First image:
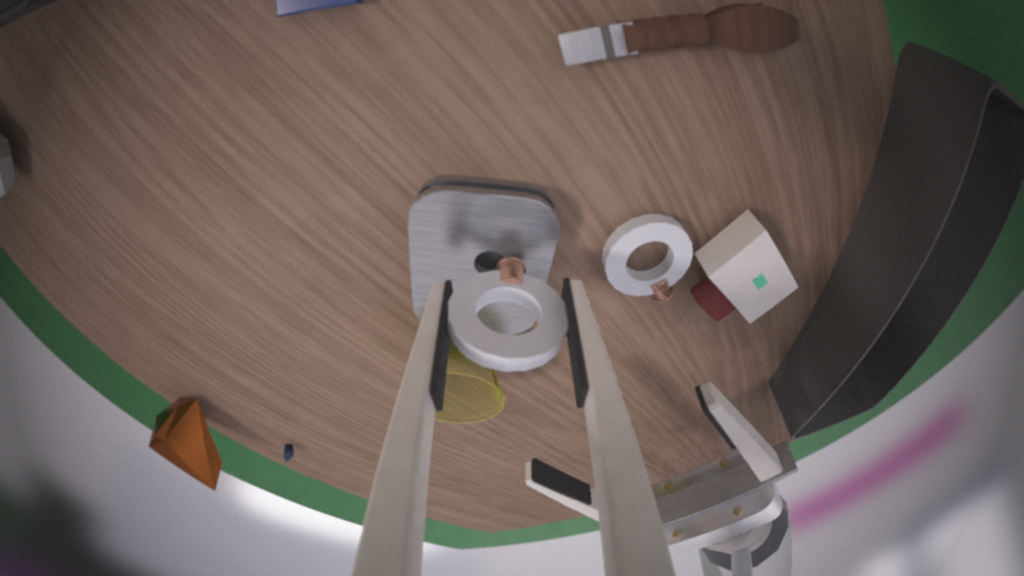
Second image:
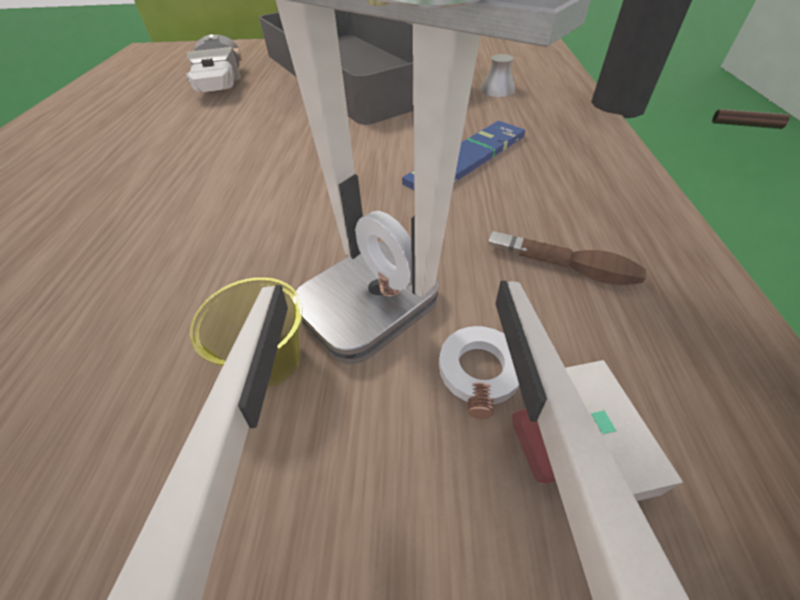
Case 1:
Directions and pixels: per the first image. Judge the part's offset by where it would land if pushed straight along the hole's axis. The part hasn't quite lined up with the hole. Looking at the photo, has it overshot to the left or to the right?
It has overshot to the right.
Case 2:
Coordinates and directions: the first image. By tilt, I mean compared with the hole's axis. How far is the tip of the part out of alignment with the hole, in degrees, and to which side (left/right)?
3 degrees, right
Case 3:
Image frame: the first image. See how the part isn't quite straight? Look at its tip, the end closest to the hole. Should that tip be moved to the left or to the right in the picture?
Left
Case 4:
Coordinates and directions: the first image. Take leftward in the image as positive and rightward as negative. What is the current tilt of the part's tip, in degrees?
-3°
